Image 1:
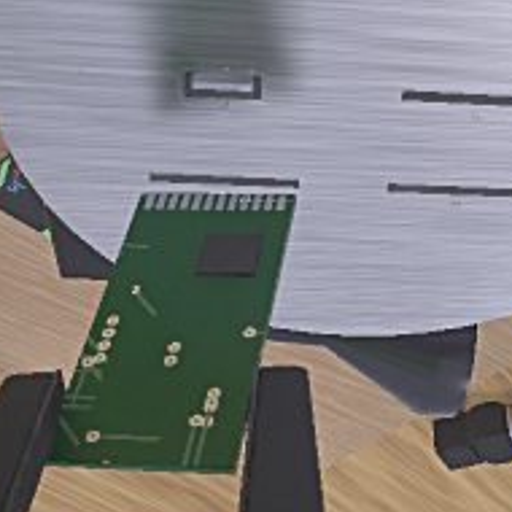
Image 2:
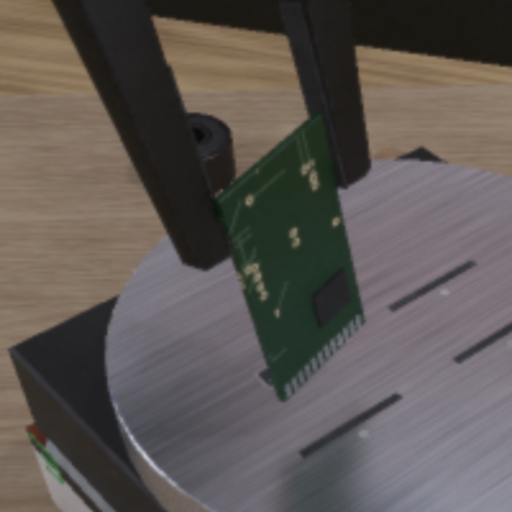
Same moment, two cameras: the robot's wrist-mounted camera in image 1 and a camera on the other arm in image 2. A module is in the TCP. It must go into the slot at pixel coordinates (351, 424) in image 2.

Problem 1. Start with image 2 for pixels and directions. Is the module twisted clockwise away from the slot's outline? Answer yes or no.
No

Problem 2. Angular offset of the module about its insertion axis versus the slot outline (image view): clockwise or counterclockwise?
counterclockwise

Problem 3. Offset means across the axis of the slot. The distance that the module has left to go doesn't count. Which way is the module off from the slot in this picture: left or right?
left

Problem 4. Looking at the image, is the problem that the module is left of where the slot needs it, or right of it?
It's left of it.

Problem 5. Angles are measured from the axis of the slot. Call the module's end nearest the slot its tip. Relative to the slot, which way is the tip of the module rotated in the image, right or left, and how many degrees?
Right, 8 degrees

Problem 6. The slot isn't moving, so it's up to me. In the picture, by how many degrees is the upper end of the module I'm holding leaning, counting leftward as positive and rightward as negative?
8°

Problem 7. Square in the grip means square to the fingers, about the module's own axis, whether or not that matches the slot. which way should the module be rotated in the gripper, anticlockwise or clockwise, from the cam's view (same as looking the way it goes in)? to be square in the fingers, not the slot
clockwise

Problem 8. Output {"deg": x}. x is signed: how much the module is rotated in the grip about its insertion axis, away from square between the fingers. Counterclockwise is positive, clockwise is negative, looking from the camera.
{"deg": 5}

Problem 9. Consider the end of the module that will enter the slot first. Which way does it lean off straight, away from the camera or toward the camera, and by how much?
Away from the camera, 3°

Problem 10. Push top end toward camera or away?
away

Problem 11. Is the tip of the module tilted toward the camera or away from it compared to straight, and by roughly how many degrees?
Away from the camera, 3°

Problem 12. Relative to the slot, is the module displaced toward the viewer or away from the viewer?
Away from the viewer

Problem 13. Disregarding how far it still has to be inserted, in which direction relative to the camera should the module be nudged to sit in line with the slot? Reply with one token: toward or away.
toward

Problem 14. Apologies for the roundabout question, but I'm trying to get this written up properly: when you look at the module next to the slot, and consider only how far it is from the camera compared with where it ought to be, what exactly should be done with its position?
Move it closer to the camera
